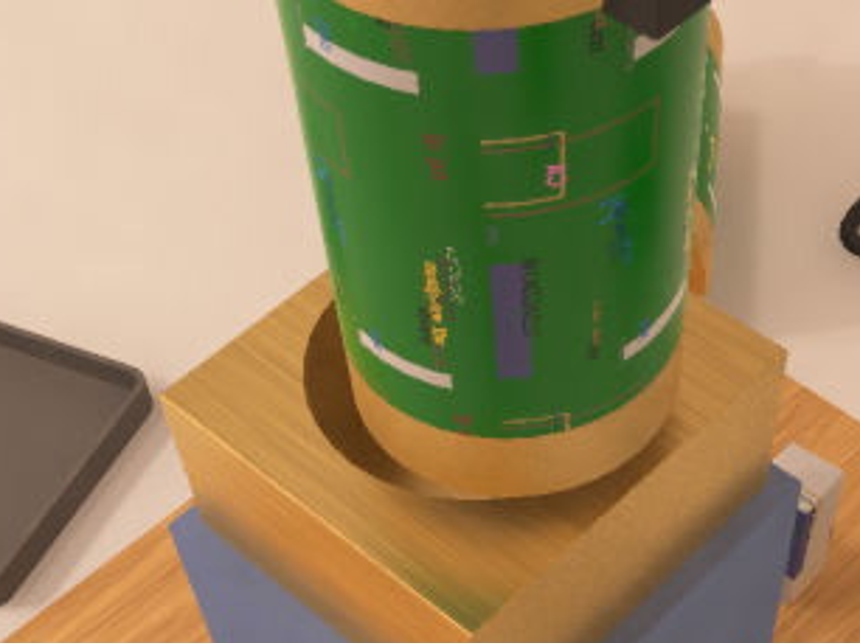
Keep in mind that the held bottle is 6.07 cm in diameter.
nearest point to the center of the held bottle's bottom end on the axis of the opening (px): (478, 338)
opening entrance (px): (480, 358)
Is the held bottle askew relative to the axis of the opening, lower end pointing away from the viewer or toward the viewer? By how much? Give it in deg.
away, 1°
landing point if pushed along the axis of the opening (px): (517, 391)
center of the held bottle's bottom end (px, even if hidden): (516, 371)
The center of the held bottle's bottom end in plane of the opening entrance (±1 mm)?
no
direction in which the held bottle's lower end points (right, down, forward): [0.05, 0.50, 0.86]
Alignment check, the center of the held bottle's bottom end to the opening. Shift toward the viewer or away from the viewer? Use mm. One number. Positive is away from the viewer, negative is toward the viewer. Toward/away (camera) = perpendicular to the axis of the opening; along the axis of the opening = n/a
9.1
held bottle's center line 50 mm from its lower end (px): (503, 157)
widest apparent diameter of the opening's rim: 356 px
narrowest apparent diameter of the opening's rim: 263 px
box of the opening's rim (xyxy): [303, 234, 658, 499]
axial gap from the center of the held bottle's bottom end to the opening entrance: 5.5 mm
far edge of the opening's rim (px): (472, 234)
